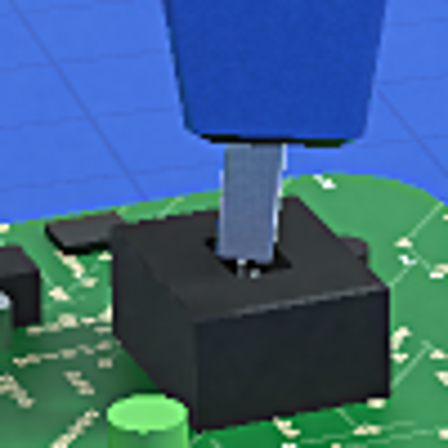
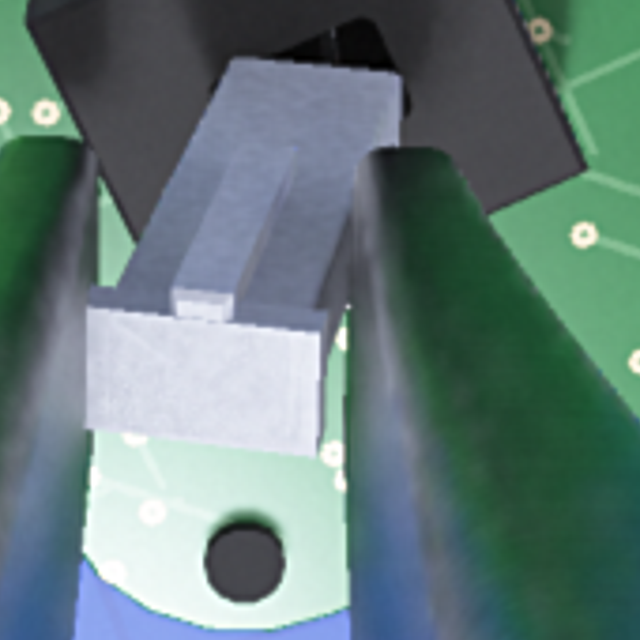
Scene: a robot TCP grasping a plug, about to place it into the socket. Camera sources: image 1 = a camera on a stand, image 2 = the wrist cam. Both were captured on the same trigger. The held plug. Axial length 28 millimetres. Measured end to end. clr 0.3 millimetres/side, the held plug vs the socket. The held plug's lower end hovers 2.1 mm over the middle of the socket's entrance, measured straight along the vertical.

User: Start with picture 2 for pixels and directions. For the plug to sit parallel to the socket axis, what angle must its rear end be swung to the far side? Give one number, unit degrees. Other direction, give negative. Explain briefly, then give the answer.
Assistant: Tip at (315, 111)
20 mm back along its center line: (236, 292)
If it were straight, that would be at (336, 251)
The difference has a component of 30.8 px to the far side
At about 20.7 px/mm, that's 30.8 / 20.7 = 1.5 mm
Its rear end leans asin(1.5 / 20) = 4° that way, so its tip points to the near side
Final answer: -4

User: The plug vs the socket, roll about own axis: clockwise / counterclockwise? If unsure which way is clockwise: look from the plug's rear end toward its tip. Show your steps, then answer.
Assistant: Across its tip, its midline runs from (229, 102) to (400, 120)
Matched to the socket, that would run from (238, 138) to (393, 83)
So it's rolled about 26° clockwise
Final answer: clockwise

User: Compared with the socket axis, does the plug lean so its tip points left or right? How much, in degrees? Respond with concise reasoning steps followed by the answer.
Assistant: Tip at (315, 111)
20 mm back along its center line: (236, 292)
If it were straight, that would be at (336, 251)
The difference has a component of 104.9 px left
At about 22.05 px/mm, that's 104.9 / 22.05 = 4.8 mm
Its rear end leans asin(4.8 / 20) = 14° that way, so its tip points right
Final answer: 14° right

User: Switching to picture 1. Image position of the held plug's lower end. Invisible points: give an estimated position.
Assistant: (247, 233)

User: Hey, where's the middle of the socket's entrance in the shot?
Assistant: (248, 253)

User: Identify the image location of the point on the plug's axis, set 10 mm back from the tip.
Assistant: (255, 151)

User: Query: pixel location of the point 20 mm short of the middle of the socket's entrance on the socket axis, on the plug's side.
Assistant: (244, 63)

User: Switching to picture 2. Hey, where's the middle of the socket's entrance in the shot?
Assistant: (310, 99)

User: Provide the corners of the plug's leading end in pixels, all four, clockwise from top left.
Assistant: (231, 54), (402, 71), (398, 168), (228, 150)

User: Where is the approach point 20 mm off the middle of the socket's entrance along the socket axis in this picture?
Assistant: (330, 236)

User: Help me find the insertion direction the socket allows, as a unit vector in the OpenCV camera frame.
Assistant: [-0.05, -0.23, 0.97]

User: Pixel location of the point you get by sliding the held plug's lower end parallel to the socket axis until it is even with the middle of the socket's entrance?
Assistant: (313, 98)

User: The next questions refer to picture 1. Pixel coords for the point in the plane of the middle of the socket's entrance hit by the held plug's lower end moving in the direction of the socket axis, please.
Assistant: (247, 253)
